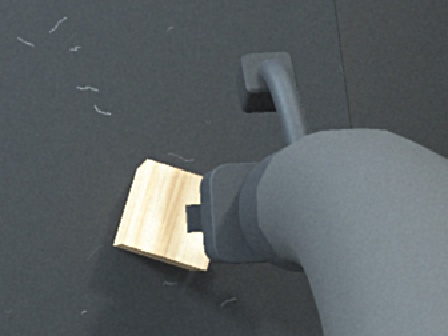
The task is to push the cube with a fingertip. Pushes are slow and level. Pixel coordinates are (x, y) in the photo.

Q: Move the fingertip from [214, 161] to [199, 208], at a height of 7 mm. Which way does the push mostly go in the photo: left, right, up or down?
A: down

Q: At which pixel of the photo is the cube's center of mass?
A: [169, 217]

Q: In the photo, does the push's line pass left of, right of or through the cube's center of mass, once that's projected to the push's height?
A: Right of it

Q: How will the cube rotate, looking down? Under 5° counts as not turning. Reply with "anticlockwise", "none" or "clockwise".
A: clockwise
